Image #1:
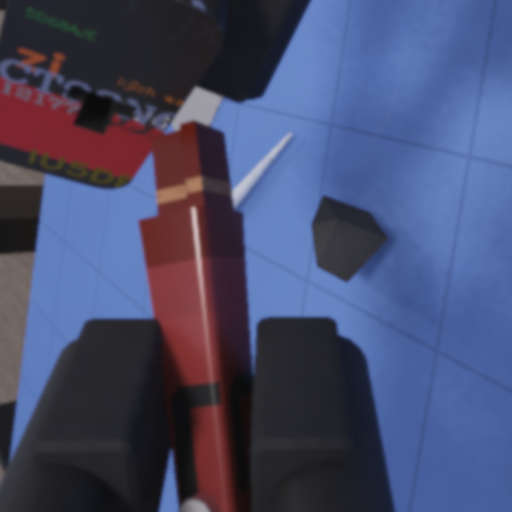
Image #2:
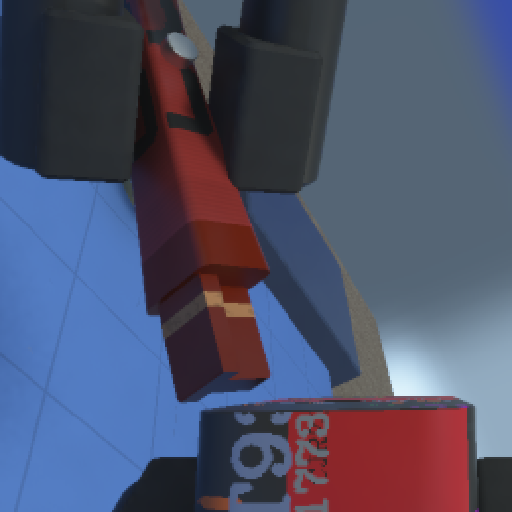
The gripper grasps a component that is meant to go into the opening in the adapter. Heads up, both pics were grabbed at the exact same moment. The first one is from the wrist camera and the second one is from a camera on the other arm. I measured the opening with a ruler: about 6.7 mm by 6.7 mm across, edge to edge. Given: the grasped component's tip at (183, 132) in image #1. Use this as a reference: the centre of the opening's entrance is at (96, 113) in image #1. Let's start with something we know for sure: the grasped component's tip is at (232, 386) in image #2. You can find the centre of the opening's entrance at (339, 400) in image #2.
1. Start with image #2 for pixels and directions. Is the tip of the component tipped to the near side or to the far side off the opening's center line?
Near side

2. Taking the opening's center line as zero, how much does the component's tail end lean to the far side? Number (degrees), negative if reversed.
16

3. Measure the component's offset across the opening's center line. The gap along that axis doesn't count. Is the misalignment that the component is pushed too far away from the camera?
No

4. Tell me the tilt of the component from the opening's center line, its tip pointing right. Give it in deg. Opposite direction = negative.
17

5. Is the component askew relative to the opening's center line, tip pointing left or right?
Right

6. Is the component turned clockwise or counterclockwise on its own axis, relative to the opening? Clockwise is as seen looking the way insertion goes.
Clockwise
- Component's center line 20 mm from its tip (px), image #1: (205, 332)
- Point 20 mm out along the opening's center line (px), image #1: (42, 299)
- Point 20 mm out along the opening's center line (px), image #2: (343, 185)
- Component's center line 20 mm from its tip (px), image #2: (183, 189)
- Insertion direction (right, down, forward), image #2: [0.01, 0.97, -0.23]
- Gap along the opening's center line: 1.4 mm
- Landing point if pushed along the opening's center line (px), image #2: (231, 403)
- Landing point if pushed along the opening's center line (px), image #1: (185, 121)
